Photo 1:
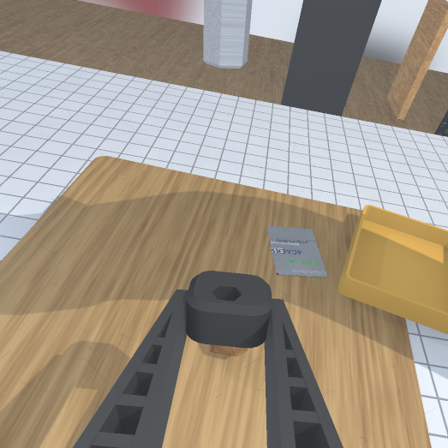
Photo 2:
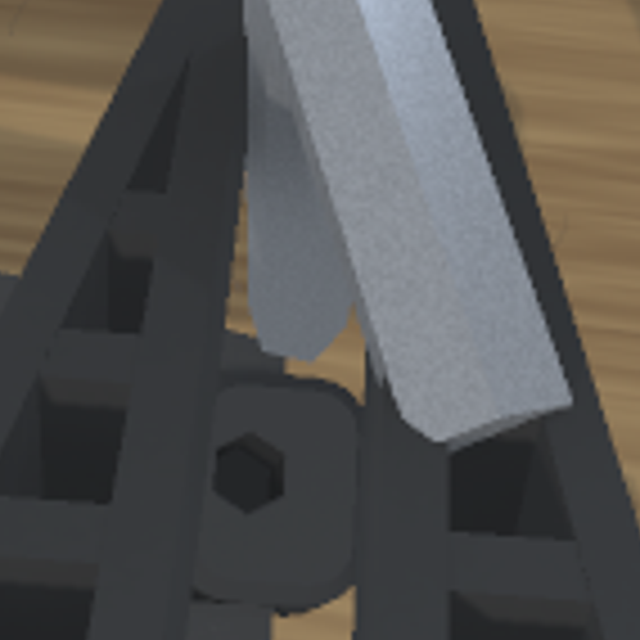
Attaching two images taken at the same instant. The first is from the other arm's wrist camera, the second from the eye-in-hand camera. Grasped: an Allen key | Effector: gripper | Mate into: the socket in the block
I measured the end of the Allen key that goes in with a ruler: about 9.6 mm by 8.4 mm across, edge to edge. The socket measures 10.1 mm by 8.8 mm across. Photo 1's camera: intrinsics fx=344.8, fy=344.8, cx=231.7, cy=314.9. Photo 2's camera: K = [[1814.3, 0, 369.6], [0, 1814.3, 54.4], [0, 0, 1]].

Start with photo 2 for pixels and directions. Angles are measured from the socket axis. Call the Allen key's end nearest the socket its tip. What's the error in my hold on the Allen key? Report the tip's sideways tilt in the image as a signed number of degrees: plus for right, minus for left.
10°

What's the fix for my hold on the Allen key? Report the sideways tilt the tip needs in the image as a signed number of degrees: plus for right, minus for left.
-10°

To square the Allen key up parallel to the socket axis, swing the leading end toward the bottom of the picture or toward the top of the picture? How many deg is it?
0 deg

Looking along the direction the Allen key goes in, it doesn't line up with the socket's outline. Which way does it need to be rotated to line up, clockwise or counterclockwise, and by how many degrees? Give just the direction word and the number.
clockwise 20

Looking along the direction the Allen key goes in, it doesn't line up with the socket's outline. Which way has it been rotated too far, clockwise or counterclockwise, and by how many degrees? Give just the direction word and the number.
counterclockwise 20

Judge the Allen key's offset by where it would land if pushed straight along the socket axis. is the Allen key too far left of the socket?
yes

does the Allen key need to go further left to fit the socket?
no

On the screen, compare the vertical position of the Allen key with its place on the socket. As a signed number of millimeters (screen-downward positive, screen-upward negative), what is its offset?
-4.7 mm

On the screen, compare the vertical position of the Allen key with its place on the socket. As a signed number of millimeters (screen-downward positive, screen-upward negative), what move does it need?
+4.7 mm
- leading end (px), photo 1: (225, 64)
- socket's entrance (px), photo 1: (226, 292)
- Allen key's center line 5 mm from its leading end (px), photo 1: (226, 34)
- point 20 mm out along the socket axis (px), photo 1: (231, 236)
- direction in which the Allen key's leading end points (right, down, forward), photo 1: [-0.07, 0.69, 0.72]
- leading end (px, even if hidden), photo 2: (297, 316)
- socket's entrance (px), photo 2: (250, 472)
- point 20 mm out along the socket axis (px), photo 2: (278, 444)
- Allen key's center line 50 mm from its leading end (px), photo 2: (312, 137)
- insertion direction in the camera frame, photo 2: [-0.23, 0.37, 0.90]
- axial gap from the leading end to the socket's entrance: 61.3 mm
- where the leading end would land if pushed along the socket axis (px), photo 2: (205, 432)
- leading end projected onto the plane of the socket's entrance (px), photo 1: (211, 301)
